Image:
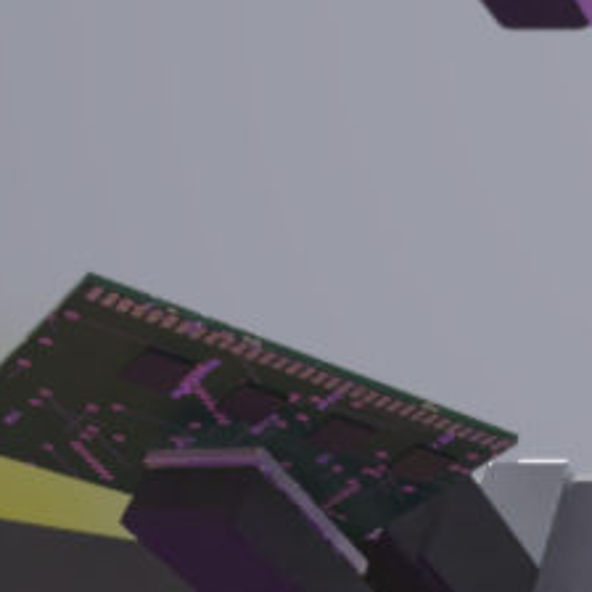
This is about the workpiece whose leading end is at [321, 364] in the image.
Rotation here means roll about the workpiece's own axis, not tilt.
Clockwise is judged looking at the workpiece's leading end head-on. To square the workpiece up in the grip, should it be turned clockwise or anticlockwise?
Clockwise
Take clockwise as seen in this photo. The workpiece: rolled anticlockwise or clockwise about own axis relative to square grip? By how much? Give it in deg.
Anticlockwise, 5 degrees
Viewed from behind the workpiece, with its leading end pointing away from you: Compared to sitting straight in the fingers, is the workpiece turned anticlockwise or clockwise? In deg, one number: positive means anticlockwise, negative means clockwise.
-5
